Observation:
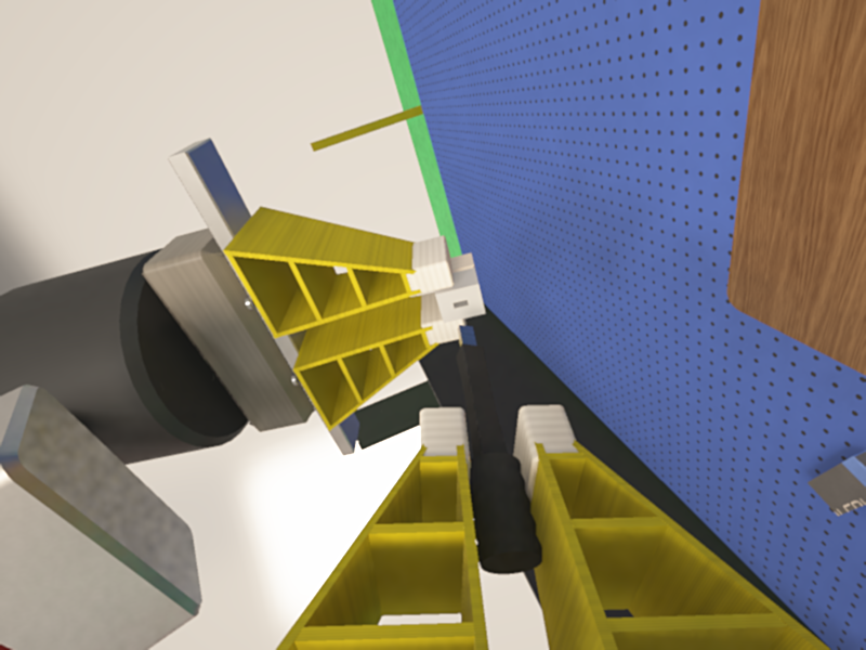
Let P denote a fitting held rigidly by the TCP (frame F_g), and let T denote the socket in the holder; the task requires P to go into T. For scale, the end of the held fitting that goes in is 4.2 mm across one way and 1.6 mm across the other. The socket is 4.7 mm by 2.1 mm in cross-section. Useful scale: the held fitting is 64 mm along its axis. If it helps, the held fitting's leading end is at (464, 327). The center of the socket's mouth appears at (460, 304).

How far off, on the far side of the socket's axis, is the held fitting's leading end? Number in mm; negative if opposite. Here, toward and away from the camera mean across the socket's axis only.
-2

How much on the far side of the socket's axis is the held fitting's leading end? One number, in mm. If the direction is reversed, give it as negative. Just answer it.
-2

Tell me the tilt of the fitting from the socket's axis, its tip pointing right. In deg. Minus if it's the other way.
-1

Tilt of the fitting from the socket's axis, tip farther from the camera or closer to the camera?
Closer

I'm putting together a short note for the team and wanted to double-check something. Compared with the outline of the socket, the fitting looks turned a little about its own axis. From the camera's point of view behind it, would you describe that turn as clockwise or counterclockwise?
Clockwise

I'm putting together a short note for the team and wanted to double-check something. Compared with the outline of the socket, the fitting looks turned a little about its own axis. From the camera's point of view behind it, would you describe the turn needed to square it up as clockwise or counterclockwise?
Counterclockwise

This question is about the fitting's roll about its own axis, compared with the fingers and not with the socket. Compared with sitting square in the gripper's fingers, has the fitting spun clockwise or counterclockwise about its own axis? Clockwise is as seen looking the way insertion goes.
Clockwise
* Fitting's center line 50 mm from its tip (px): (497, 491)
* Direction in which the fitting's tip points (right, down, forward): [-0.07, -0.65, 0.76]
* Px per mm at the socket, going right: 3.1
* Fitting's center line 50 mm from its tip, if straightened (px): (488, 477)
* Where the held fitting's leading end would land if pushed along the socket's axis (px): (460, 297)
